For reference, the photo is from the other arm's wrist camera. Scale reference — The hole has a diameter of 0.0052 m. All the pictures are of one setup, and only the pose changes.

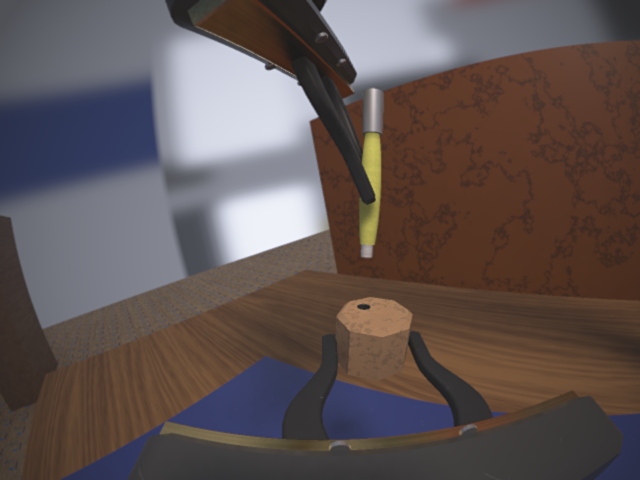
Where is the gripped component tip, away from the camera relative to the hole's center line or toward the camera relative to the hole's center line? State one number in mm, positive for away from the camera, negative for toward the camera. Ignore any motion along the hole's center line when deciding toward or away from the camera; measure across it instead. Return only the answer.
+2.1

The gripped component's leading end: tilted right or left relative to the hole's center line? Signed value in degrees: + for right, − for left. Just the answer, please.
-2
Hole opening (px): (363, 306)
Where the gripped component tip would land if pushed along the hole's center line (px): (363, 304)

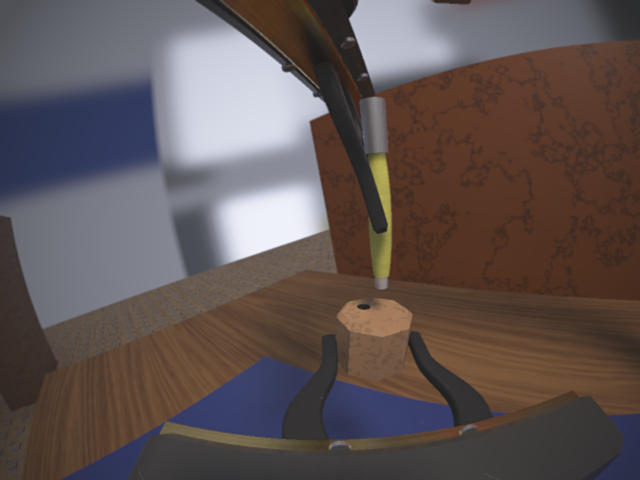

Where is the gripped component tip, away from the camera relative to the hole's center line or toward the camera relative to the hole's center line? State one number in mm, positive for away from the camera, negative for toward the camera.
-4.6

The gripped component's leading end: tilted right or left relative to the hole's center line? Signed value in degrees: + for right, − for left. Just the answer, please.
+4
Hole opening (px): (363, 306)
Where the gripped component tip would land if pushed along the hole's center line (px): (379, 312)

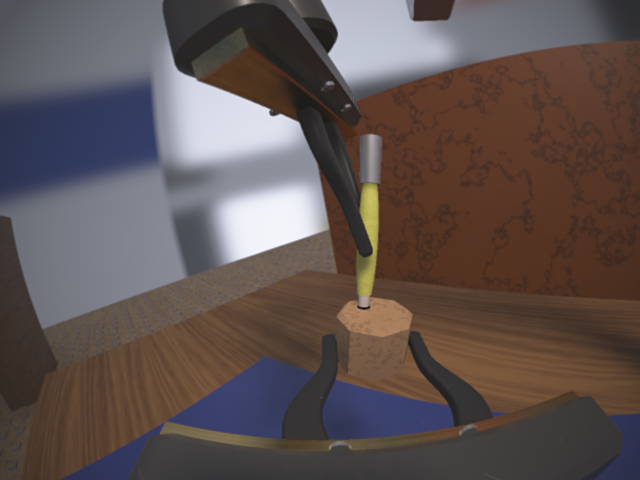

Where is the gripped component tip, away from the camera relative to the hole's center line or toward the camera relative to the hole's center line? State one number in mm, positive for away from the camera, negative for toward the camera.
+0.1

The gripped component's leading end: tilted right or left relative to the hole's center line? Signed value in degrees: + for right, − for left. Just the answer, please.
-1
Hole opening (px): (363, 306)
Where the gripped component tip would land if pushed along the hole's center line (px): (363, 306)

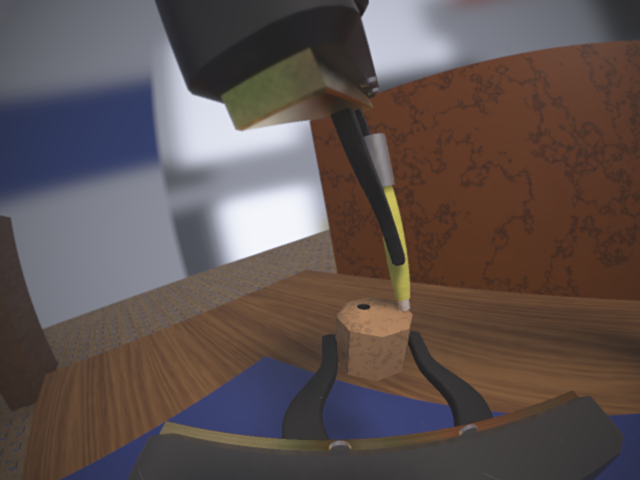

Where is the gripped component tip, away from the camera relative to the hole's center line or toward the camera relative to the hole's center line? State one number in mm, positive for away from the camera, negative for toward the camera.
-0.2

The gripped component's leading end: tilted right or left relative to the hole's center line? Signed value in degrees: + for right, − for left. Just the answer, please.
+13
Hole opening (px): (363, 306)
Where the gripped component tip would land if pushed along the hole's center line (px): (404, 310)

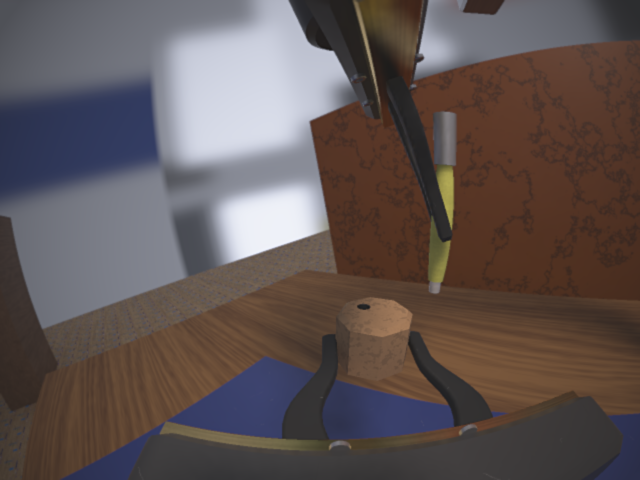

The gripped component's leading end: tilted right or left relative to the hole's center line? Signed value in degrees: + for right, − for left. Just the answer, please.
0
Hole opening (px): (363, 306)
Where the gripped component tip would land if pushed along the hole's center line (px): (431, 309)

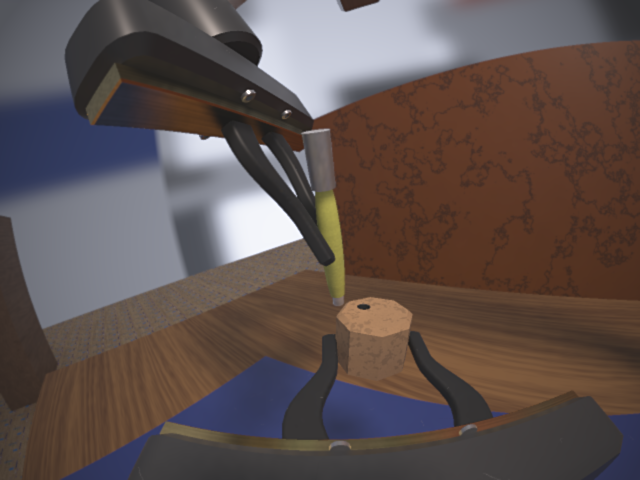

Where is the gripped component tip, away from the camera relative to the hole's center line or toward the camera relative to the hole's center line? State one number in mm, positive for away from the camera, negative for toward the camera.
+1.4

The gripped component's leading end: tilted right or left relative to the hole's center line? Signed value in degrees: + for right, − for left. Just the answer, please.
+6
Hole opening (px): (363, 306)
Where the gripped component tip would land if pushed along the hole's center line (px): (338, 304)

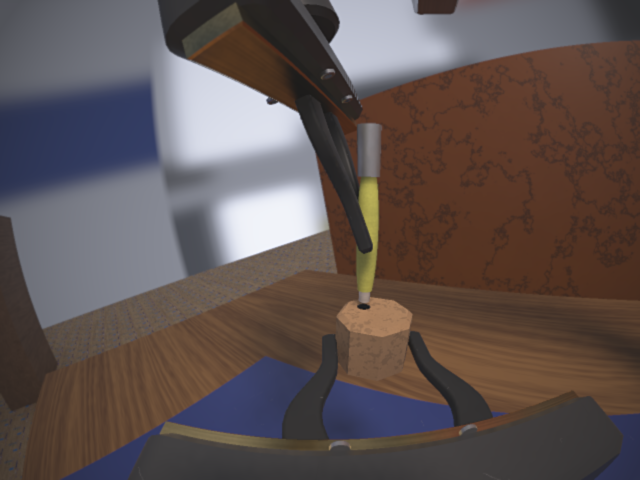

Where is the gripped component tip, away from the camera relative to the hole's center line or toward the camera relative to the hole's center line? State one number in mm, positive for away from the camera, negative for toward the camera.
0.0

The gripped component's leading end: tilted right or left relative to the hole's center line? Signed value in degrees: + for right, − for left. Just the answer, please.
0
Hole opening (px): (363, 306)
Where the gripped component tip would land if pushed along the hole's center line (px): (363, 306)

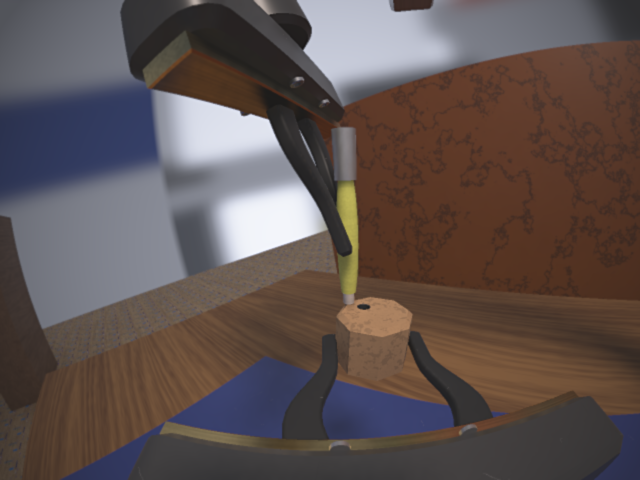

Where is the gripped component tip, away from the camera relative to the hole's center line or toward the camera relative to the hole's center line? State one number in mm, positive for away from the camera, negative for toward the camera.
+0.9

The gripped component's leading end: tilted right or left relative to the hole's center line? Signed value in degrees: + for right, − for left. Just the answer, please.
+3
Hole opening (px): (363, 306)
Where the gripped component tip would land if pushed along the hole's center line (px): (348, 305)
